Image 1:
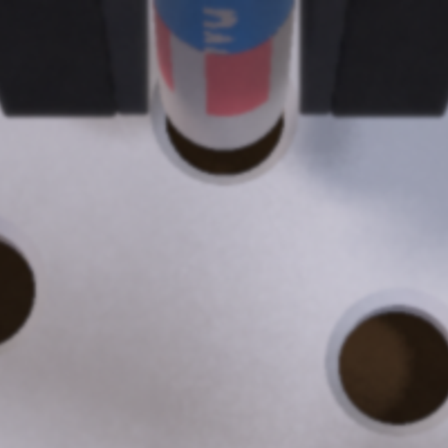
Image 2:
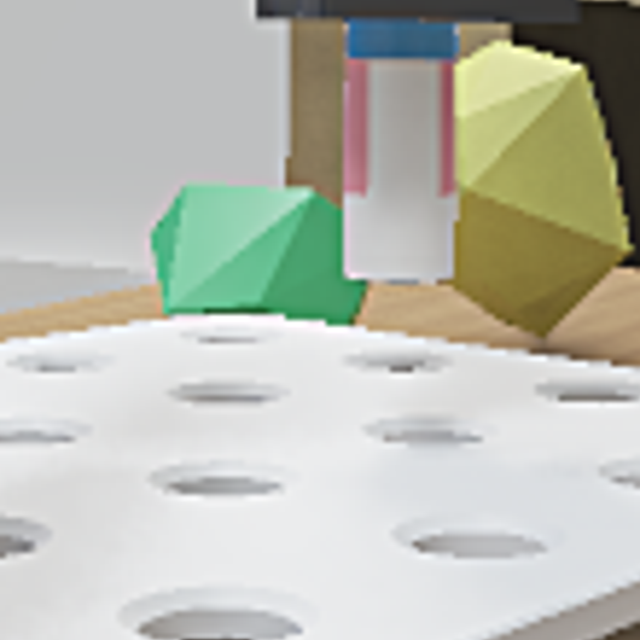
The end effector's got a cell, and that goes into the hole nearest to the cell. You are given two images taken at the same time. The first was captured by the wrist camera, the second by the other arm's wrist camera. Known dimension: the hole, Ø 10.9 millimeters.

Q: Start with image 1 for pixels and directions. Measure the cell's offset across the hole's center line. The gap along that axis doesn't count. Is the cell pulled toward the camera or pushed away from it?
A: pulled
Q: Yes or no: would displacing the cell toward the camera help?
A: No
